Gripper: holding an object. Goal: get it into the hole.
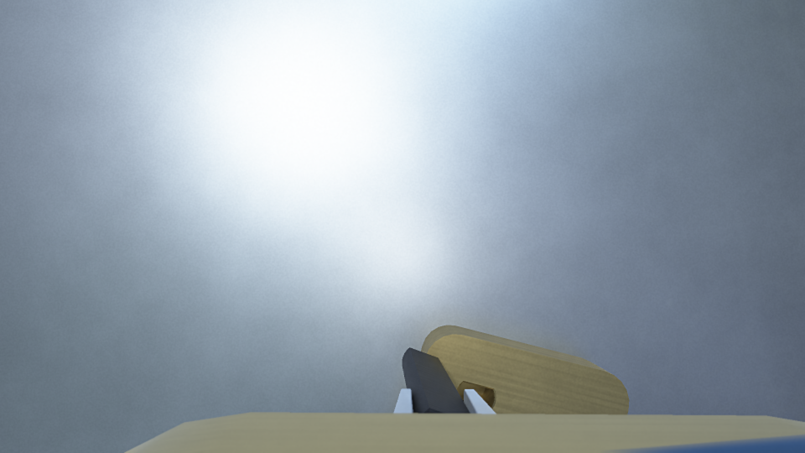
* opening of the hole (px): [475, 396]
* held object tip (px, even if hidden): [420, 362]
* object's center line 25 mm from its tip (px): [426, 378]
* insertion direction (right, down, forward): [0.00, 0.05, 1.00]
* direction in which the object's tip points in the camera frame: [-0.04, 0.06, 1.00]
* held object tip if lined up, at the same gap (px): [476, 397]
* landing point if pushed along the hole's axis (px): [420, 362]
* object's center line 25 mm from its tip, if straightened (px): [423, 379]
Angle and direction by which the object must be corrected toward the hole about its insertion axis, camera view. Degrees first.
5.9° counterclockwise
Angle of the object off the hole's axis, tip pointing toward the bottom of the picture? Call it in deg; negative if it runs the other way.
0.3
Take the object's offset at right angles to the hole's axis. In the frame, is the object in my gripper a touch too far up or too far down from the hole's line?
up
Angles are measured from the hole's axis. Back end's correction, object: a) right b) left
b
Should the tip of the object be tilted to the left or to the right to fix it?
The tip should be tilted to the right.
